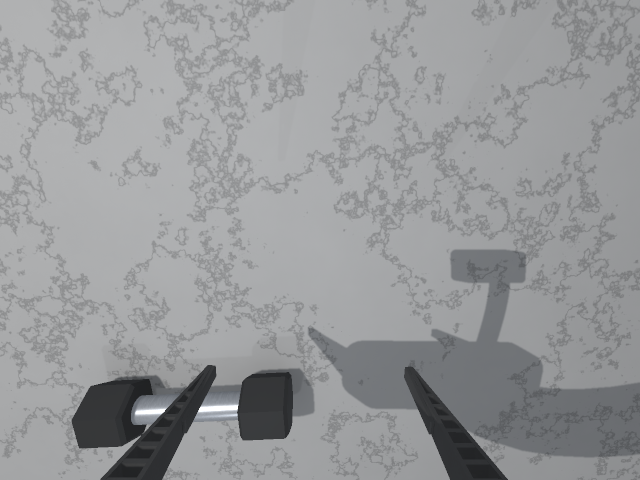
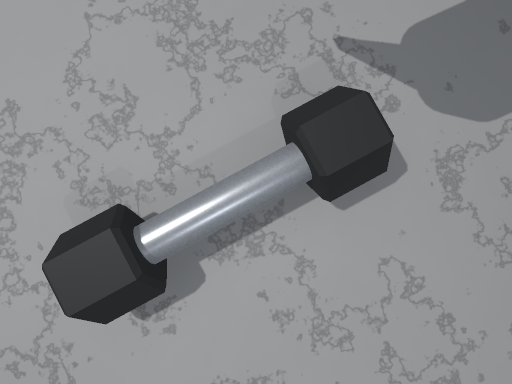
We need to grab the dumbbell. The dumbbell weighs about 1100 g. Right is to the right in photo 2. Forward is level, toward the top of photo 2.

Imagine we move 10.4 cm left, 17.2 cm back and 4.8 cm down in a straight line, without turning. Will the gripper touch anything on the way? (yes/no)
no
